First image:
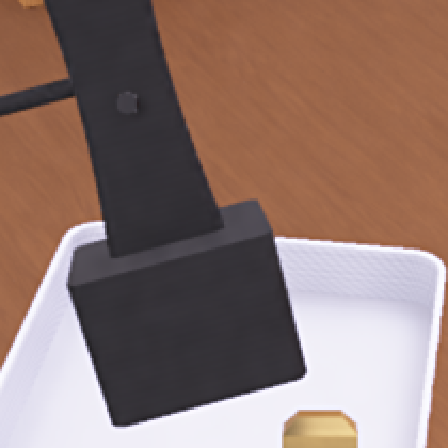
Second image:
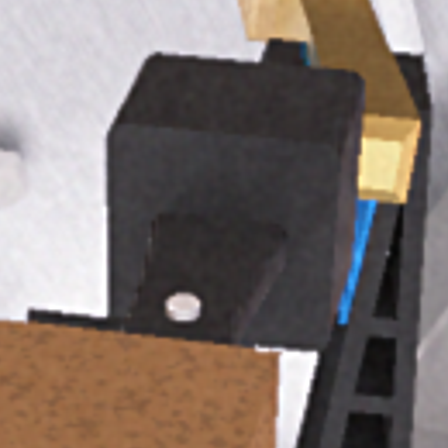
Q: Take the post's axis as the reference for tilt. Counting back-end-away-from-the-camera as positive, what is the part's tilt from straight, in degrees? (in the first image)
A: -9 degrees
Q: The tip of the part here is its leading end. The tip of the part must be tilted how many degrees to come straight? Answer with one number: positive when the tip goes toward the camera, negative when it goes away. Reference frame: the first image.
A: +9°
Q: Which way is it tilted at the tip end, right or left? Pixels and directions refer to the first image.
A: right
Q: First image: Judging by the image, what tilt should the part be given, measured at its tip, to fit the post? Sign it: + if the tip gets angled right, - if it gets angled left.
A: -14°
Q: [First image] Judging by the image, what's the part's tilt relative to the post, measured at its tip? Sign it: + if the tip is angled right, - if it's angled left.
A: 14°
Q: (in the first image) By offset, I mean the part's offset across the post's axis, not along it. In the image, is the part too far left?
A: Yes
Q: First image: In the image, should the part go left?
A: No
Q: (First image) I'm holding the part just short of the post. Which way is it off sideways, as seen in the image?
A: Left.
